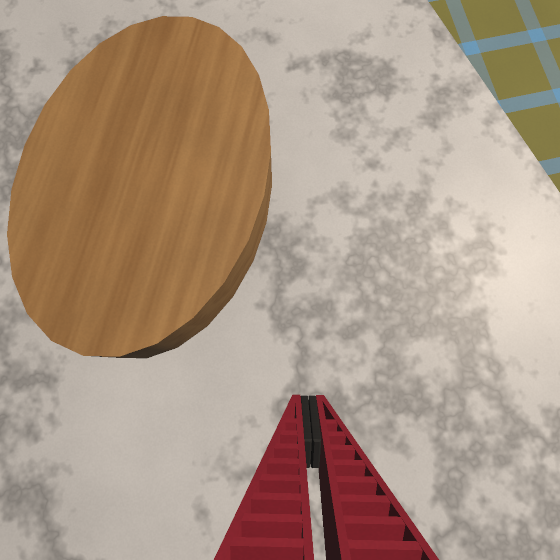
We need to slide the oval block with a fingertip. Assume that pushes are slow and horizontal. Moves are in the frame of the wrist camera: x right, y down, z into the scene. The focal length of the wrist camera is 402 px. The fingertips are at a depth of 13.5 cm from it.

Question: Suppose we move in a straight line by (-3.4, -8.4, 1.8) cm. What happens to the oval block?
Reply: It slides, and turns counterclockwise by about 20° (seen from above).

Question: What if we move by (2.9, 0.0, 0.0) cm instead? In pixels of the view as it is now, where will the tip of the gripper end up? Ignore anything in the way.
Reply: (394, 407)

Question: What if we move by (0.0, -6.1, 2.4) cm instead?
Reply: (303, 233)

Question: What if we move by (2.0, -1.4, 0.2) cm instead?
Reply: (366, 366)

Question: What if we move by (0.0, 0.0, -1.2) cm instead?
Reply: (310, 420)

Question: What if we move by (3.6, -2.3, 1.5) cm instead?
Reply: (401, 334)
